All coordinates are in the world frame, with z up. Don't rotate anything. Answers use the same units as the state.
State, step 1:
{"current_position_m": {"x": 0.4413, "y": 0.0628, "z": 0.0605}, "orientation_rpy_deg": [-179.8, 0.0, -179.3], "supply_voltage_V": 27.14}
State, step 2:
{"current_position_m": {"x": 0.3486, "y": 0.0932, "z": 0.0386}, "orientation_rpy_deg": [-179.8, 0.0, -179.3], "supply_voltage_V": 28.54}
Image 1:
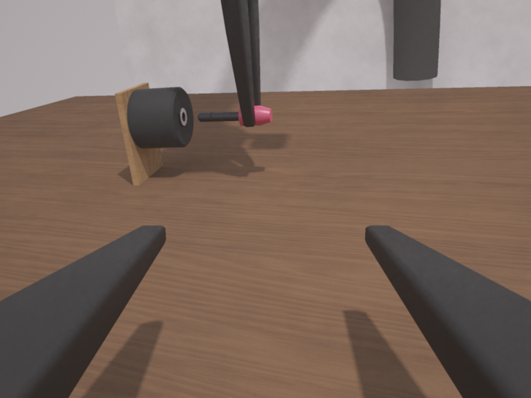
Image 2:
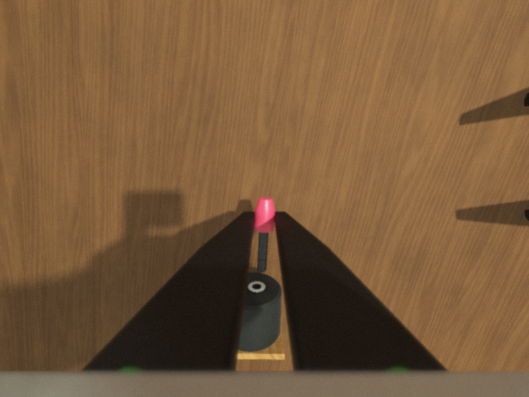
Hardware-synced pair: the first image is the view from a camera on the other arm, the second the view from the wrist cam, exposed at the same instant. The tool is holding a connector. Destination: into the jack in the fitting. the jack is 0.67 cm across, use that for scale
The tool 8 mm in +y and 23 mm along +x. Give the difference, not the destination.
{"x": 0.0230, "y": 0.0080, "z": 0.0000}
